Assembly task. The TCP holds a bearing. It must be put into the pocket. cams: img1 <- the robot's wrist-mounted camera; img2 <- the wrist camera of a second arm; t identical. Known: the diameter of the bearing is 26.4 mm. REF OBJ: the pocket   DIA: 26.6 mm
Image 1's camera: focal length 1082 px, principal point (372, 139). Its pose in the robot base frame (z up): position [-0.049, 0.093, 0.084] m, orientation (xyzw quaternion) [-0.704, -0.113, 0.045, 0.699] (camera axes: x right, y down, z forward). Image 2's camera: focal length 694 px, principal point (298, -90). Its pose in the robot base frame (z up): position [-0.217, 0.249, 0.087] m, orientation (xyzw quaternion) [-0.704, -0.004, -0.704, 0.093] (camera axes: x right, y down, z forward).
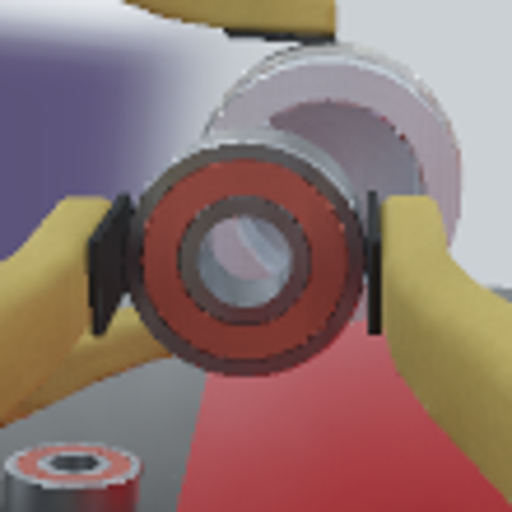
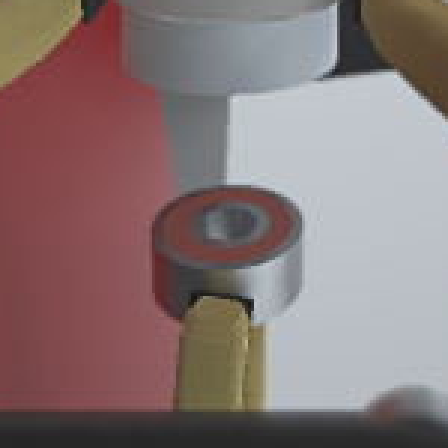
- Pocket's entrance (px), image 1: (327, 196)
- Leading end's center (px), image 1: (253, 238)
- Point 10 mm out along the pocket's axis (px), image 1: (326, 211)
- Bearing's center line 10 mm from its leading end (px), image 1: (245, 260)
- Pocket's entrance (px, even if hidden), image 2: (231, 54)
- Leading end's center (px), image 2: (228, 223)
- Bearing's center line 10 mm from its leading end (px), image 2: (228, 276)
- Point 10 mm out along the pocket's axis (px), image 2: (231, 107)
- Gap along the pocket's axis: 28 mm
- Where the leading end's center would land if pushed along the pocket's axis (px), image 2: (228, 70)
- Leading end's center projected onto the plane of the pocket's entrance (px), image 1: (270, 190)
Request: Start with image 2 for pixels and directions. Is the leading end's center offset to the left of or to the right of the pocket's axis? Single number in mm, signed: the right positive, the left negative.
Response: -1
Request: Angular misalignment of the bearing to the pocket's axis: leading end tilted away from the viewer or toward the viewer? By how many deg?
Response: 0°
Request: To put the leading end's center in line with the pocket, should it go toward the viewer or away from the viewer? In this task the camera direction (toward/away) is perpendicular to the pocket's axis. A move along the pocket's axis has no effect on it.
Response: Away
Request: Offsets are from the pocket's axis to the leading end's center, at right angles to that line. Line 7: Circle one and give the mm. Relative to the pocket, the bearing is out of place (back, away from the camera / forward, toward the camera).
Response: Forward, toward the camera, 8 mm
